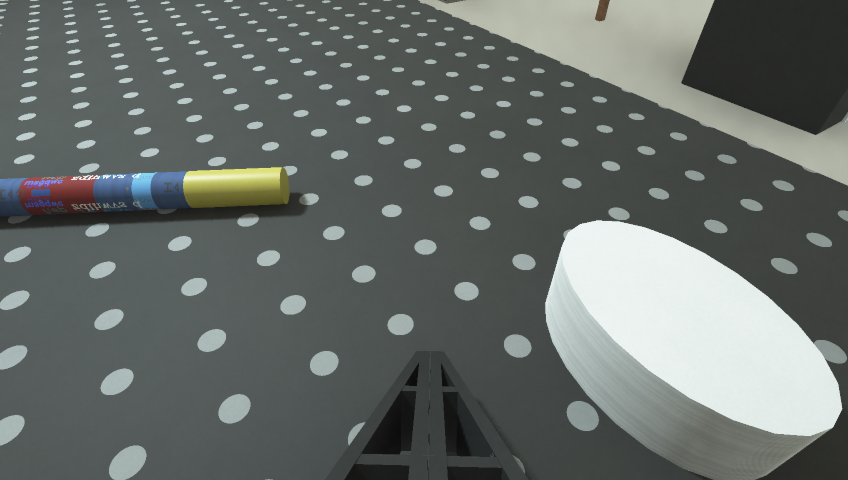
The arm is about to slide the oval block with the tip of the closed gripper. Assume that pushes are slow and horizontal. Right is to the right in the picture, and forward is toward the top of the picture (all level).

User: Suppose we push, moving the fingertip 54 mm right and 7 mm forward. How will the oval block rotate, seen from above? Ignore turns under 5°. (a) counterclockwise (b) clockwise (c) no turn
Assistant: c

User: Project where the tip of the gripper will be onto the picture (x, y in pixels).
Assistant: (611, 348)

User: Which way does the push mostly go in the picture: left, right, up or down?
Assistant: right

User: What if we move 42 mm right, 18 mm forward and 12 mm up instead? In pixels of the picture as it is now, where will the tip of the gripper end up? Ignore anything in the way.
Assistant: (570, 295)
